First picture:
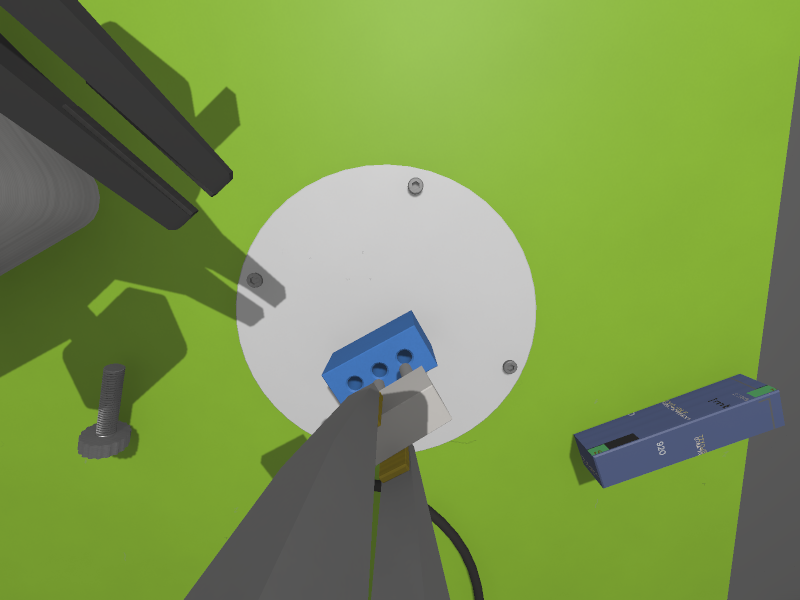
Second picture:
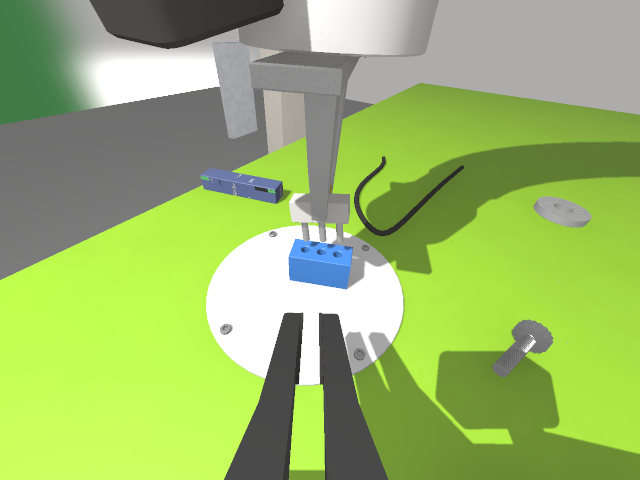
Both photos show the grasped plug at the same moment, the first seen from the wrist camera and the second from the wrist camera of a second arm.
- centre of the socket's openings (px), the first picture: [379, 371]
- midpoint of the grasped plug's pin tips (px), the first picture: [378, 384]
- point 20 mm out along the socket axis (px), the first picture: [376, 395]
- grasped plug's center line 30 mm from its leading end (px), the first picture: [386, 429]
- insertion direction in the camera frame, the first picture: [-0.02, -0.22, 0.98]
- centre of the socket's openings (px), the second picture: [321, 251]
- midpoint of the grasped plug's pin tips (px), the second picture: [323, 240]
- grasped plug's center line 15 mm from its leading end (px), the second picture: [321, 222]
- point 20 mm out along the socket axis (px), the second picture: [323, 229]
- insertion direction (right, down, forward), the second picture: [-0.05, 0.76, 0.65]
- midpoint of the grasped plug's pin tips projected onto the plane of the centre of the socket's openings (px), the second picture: [322, 250]
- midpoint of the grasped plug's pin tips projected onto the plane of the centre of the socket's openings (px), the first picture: [379, 373]
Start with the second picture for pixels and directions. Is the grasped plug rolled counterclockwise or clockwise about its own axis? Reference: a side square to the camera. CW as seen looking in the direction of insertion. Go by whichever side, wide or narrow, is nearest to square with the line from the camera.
clockwise
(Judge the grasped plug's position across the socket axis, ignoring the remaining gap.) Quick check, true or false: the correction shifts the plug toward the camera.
True
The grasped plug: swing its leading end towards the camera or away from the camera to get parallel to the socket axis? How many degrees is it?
away, 3.1°
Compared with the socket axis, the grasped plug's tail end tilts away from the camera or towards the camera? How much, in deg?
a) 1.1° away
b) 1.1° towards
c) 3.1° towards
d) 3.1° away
d
